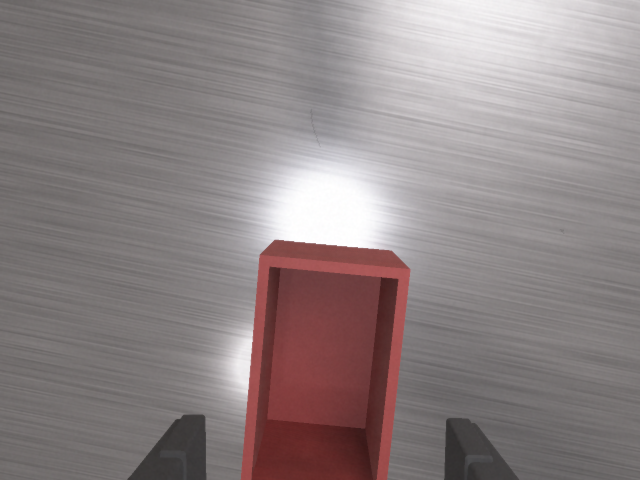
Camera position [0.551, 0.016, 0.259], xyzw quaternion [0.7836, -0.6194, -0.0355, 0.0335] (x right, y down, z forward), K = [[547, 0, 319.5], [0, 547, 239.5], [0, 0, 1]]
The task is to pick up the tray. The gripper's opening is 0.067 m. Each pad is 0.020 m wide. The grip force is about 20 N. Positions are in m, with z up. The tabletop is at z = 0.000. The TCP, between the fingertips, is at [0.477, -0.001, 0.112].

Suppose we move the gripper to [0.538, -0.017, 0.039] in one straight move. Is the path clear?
No.

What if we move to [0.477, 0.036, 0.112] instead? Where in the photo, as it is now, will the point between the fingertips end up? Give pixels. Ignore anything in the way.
[196, 425]

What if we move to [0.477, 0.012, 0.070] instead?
[291, 389]

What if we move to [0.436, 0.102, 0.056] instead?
[43, 423]

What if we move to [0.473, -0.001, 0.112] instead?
[321, 469]
